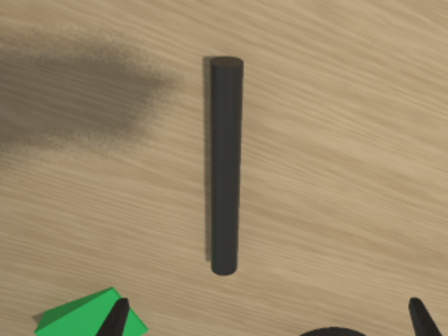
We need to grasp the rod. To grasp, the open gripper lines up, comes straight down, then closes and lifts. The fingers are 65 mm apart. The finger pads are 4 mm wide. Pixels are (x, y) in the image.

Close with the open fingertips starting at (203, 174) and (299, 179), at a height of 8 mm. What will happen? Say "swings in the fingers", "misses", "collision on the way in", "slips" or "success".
success
